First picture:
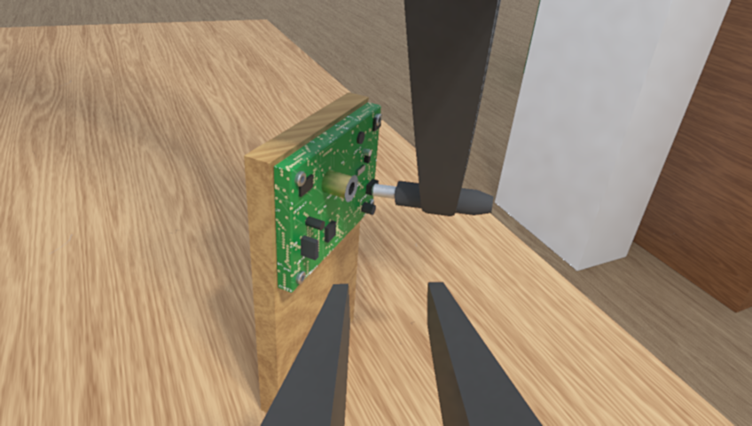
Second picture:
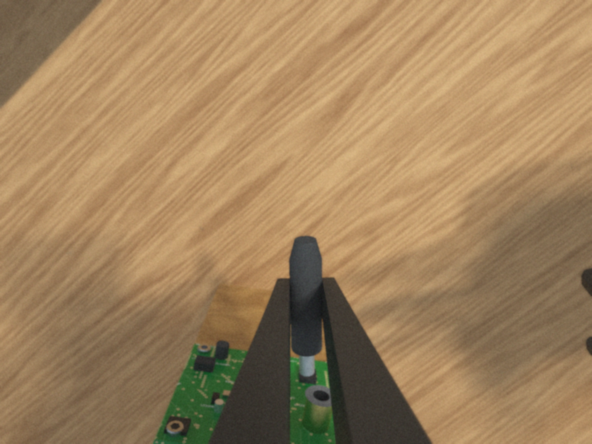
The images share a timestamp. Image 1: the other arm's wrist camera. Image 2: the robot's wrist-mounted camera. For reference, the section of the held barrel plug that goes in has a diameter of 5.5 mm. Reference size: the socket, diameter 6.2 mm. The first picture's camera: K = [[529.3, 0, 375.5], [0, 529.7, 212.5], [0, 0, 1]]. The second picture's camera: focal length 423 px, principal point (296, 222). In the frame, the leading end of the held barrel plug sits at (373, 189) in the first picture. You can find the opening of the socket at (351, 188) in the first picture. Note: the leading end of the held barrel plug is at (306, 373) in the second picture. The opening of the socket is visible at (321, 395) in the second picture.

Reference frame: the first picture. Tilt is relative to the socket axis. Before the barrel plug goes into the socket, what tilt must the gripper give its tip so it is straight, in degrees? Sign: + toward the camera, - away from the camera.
-7°
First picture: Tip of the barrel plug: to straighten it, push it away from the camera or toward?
Away
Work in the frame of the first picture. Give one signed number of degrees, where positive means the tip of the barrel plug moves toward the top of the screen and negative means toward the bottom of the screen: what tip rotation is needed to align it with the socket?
9
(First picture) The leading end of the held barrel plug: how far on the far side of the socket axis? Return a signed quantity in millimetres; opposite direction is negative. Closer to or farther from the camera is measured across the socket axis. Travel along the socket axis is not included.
6.3
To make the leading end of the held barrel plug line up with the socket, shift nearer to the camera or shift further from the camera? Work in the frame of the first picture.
nearer
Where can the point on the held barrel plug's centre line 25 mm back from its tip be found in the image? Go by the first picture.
(429, 196)
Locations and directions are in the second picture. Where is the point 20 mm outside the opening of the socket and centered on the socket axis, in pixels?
(331, 346)
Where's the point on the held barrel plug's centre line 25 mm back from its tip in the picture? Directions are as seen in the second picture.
(306, 312)
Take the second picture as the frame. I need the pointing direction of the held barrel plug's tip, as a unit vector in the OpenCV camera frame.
[0.02, 0.95, 0.32]
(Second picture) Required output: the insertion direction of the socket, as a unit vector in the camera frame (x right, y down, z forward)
[-0.16, 0.96, 0.24]
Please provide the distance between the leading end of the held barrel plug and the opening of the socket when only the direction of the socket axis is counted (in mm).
7.3 mm
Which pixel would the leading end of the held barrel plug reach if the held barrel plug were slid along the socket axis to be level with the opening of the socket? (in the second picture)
(303, 390)
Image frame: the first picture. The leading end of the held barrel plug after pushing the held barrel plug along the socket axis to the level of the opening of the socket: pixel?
(358, 185)
